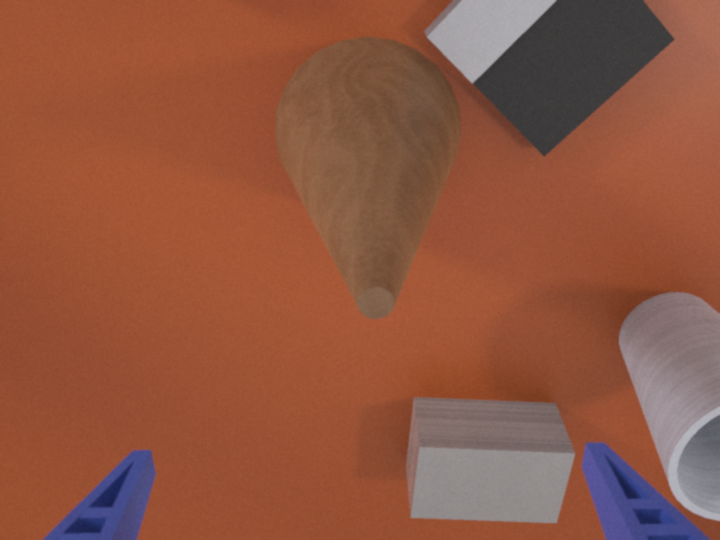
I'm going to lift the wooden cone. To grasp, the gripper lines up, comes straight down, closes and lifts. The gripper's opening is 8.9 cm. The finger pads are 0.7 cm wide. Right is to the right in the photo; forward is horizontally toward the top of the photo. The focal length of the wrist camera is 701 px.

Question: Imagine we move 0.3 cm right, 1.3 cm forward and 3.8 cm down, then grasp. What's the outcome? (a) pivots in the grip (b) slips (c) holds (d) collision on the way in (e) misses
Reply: e

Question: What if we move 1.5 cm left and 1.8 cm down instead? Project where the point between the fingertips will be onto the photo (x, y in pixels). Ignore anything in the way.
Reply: (302, 403)

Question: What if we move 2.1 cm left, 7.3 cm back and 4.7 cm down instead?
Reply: (297, 526)

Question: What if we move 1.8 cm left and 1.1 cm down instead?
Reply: (287, 422)
